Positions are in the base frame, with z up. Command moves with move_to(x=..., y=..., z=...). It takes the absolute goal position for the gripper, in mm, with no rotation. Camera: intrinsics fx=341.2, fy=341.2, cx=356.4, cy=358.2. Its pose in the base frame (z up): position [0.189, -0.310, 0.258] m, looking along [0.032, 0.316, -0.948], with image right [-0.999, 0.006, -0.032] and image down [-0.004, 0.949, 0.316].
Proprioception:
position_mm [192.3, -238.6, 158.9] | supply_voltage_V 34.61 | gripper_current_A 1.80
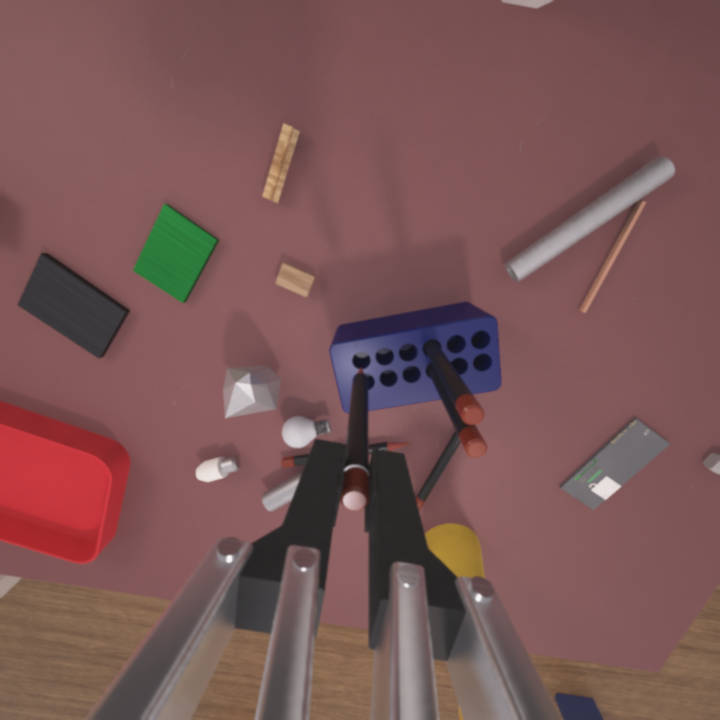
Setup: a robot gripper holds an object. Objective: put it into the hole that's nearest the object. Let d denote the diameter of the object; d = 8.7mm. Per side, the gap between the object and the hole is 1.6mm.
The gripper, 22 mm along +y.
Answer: move_to(x=192.3, y=-216.6, z=158.9)
